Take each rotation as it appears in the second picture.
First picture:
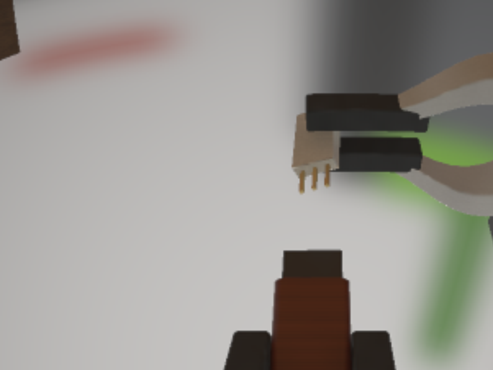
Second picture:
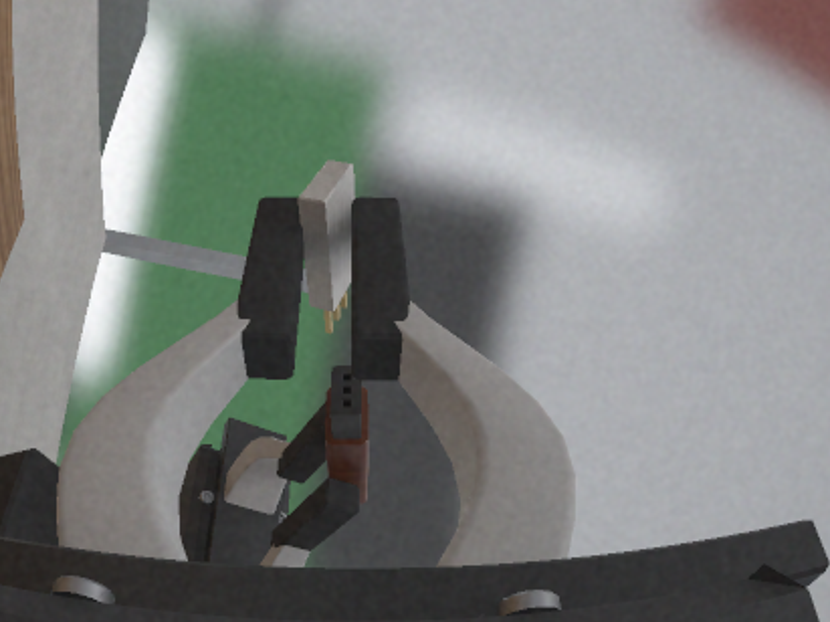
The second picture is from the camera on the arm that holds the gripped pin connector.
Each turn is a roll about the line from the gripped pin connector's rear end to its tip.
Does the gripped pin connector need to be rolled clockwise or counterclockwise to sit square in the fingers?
counterclockwise
